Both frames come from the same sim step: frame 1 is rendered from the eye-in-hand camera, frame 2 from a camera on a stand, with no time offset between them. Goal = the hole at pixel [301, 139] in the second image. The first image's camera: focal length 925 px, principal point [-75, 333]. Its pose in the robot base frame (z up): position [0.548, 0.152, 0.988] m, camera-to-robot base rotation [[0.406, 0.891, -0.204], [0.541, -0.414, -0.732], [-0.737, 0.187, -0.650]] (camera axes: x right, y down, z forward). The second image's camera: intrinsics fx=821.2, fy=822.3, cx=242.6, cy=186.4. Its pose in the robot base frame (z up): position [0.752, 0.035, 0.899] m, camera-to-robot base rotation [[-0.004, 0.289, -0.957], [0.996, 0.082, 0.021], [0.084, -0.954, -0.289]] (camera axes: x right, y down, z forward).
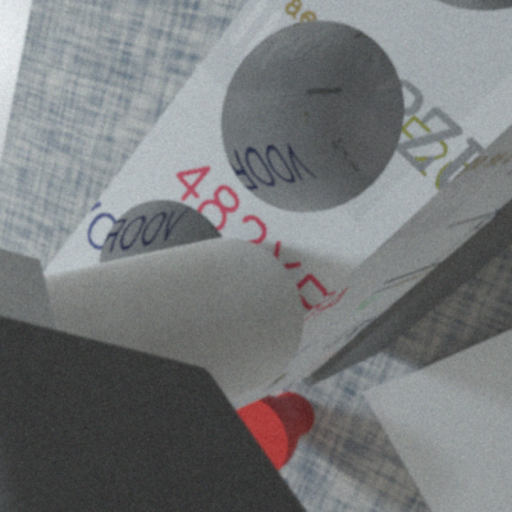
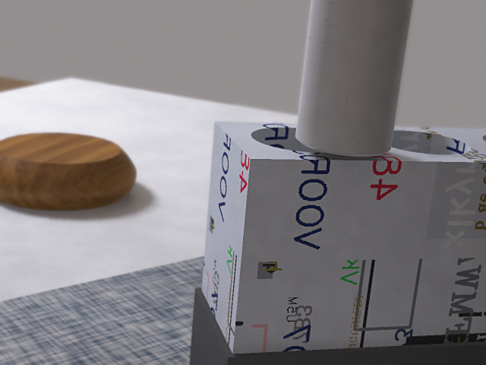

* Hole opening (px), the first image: [163, 279]
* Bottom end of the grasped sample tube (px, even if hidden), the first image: [231, 313]
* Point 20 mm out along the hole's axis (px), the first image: [95, 297]
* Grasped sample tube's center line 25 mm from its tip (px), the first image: [147, 340]
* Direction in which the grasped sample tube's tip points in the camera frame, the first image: [0.73, -0.18, 0.66]
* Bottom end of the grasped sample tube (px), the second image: [342, 145]
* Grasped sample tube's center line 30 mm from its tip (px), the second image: [357, 34]
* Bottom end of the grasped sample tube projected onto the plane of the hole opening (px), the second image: [341, 152]
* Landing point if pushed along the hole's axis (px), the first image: [237, 311]
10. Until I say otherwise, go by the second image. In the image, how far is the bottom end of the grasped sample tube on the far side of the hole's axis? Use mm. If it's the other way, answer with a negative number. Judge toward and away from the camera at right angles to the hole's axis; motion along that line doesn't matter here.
-10.3
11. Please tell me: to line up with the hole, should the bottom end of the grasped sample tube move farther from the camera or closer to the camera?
Farther
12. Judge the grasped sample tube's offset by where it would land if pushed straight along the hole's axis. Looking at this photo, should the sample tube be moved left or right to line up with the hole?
It should be moved left.
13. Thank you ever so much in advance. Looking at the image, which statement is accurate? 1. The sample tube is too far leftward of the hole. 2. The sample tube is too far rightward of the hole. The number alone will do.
2
